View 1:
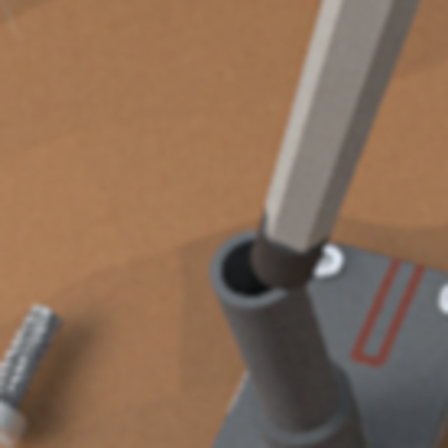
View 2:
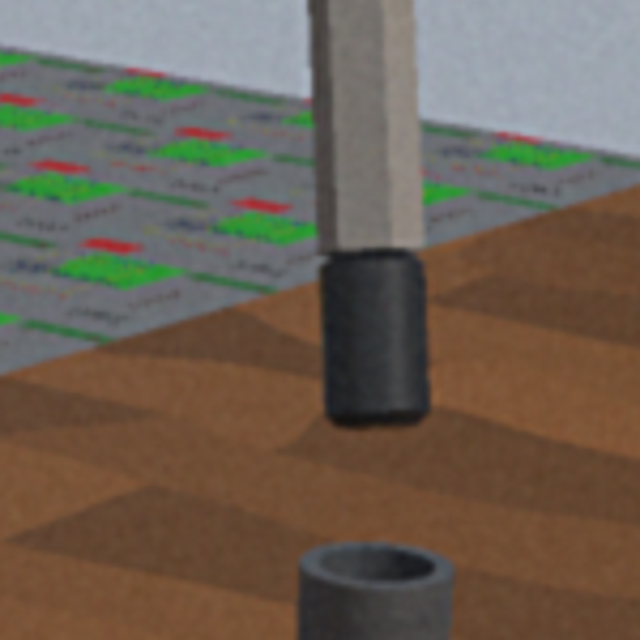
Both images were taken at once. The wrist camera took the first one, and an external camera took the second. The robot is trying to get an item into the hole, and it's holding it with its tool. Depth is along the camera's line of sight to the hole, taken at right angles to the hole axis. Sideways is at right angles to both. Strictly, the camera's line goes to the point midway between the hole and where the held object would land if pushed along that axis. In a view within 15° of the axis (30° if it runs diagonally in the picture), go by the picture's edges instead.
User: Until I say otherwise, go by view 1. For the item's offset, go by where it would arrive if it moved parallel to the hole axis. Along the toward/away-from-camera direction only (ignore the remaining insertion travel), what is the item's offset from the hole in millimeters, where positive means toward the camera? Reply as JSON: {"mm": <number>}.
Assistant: {"mm": 6.7}
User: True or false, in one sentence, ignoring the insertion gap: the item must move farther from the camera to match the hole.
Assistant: True, it must move farther from the camera.
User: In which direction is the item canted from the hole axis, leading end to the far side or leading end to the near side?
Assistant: far side
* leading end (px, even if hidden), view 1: [284, 262]
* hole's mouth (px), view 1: [254, 268]
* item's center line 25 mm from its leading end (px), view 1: [310, 182]
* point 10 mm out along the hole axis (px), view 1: [239, 227]
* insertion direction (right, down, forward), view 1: [0.01, 0.45, 0.89]
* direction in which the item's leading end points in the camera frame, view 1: [-0.29, 0.30, 0.91]
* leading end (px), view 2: [377, 427]
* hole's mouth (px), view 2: [377, 564]
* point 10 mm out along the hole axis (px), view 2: [383, 442]
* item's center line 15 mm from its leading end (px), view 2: [370, 241]
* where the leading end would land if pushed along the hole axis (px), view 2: [371, 535]
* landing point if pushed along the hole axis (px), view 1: [296, 298]
